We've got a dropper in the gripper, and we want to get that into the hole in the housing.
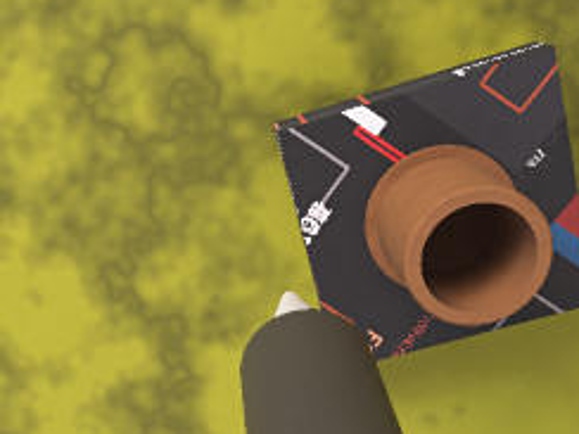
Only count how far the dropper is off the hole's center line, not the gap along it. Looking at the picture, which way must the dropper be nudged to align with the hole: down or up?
Up
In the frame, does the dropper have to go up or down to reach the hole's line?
It has to go up in the frame.
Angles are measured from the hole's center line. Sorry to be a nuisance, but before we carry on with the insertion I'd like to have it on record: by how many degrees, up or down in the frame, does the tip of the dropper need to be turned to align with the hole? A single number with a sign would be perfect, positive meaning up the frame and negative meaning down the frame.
-3.7°
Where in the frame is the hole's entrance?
[478, 258]
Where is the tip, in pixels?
[289, 298]
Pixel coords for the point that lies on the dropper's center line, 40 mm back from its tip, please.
[318, 423]
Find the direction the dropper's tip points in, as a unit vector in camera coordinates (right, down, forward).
[0.10, -0.44, 0.89]
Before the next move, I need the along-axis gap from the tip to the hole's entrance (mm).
11.8 mm
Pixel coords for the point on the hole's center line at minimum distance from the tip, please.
[499, 279]
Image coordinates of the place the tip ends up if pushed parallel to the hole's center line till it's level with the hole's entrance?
[282, 277]
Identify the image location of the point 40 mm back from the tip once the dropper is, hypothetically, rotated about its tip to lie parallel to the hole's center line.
[322, 403]
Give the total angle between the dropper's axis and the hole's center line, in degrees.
3.8°
